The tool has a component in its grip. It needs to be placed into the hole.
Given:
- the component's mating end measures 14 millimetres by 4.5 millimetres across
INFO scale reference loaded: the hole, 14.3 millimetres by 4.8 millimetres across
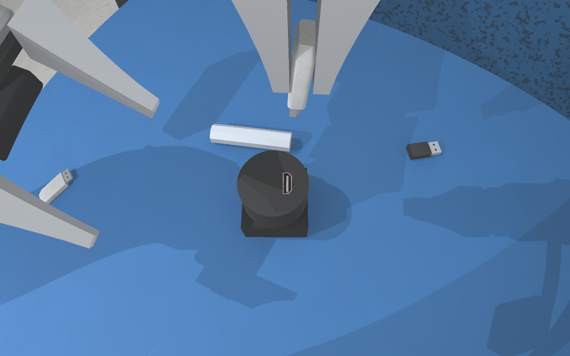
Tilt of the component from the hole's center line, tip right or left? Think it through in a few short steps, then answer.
Tip at (294, 104)
30 mm back along its center line: (302, 60)
If it were straight, that would be at (295, 56)
The difference has a component of 6.8 px right
At about 2.68 px/mm, that's 6.8 / 2.68 = 2.5 mm
Its tail end leans asin(2.5 / 30) = 5° that way, so its tip points left
Final answer: left
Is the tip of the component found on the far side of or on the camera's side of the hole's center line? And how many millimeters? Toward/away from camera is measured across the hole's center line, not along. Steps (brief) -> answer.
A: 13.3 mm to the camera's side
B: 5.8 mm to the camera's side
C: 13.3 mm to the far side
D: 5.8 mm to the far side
Tip at (294, 104), hole at (287, 183)
Gap along the axis ≈ 77.4 mm
Pushed straight in, it lands at (293, 175)
Its miss has a component of 8.0 px away from the camera
Scale that way ≈ 1.39 px/mm
Offset = 8.0 / 1.39 = 5.8 mm
Final answer: D
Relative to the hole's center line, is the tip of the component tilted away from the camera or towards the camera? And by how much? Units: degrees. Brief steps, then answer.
If it were straight, the component would be seen about 37° from end-on
It's seen about 34° from end-on
Its tail end leans 37 - 34 = 3° towards the camera, so its tip points away from the camera
Final answer: away, 3°
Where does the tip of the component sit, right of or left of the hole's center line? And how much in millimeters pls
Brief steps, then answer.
Tip at (294, 104), hole at (287, 183)
Gap along the axis ≈ 77.4 mm
Pushed straight in, it lands at (293, 175)
Its miss has a component of 6.7 px right
Scale that way ≈ 1.51 px/mm
Offset = 6.7 / 1.51 = 4.4 mm
Final answer: right, 4.4 mm
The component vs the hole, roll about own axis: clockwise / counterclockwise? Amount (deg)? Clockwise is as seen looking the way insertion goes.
clockwise, 3°
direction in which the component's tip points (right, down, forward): [-0.07, 0.34, 0.94]
